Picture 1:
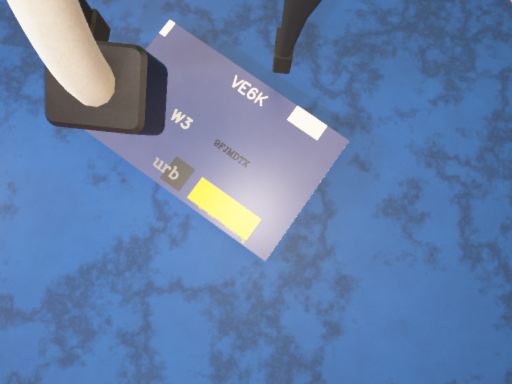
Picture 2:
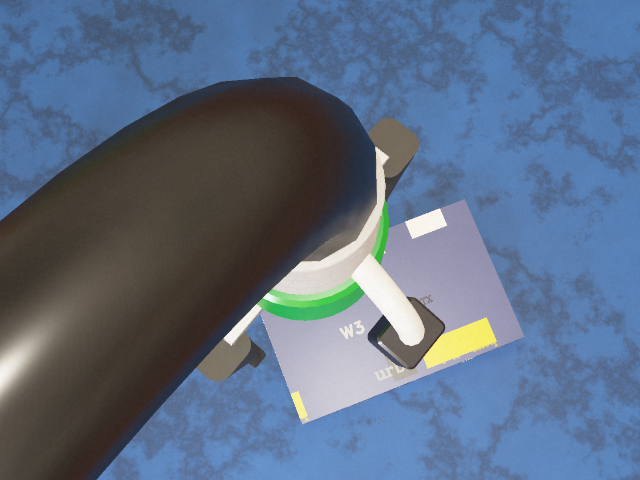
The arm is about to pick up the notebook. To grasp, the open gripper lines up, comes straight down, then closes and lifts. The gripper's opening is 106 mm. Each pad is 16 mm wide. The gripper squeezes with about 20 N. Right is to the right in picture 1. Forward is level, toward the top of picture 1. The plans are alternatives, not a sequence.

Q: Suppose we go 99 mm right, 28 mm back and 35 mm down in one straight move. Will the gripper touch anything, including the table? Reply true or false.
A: true

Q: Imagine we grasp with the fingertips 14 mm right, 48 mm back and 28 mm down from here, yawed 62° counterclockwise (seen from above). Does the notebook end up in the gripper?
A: Yes.

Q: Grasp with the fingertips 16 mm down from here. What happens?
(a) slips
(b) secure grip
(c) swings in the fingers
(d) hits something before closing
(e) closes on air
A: e

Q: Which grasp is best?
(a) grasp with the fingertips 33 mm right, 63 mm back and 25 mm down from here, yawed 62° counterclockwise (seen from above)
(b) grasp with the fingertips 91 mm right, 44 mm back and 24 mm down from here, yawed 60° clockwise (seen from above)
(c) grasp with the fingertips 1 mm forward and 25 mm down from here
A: (a)

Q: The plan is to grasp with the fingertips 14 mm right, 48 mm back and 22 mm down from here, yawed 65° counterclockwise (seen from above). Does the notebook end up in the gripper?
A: Yes.
